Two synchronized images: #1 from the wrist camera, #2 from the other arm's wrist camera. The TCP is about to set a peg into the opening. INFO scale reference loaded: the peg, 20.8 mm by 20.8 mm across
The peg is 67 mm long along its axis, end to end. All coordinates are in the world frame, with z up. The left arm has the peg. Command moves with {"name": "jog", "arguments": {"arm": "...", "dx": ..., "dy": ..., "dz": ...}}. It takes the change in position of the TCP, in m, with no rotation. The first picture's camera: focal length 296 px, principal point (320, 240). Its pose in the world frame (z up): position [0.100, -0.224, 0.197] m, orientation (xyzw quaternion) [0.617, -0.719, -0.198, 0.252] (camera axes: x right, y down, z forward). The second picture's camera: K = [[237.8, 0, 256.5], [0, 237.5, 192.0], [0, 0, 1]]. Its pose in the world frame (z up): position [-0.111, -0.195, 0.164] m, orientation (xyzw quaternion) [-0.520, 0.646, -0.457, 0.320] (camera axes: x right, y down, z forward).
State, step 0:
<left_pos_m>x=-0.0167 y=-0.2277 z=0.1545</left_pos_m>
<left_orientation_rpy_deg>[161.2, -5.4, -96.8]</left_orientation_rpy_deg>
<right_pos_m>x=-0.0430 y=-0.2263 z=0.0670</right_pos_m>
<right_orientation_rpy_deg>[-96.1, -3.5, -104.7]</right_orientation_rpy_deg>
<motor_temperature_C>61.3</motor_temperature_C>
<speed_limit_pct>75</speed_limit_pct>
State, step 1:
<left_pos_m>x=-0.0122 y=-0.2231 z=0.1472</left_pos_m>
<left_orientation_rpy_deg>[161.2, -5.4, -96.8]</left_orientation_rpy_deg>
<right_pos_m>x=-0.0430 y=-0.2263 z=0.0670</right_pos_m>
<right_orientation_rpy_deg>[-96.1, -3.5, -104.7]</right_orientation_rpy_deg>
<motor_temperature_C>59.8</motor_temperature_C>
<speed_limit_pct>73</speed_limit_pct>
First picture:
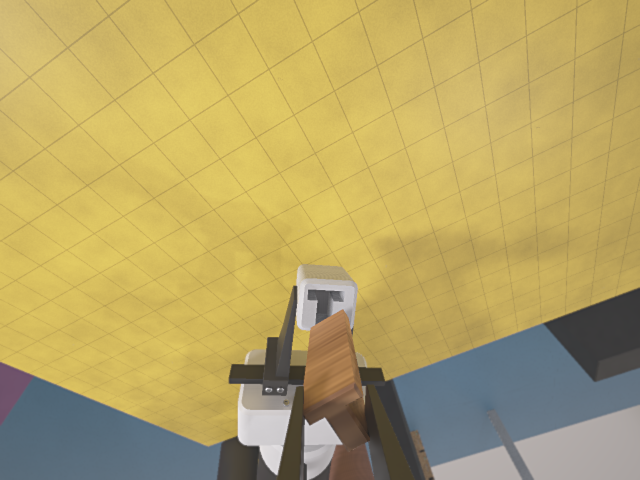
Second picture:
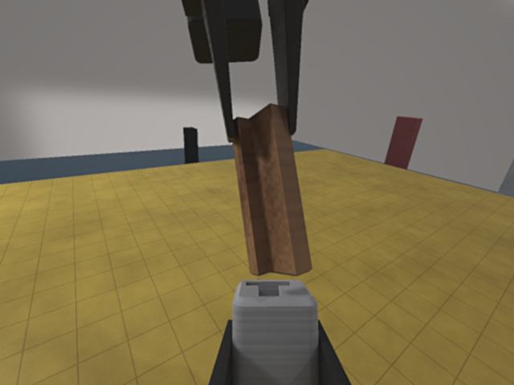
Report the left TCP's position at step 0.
x=-0.0167 y=-0.2277 z=0.1545
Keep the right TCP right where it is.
{"name": "jog", "arguments": {"arm": "right", "dx": 0.0000, "dy": 0.0000, "dz": 0.0000}}
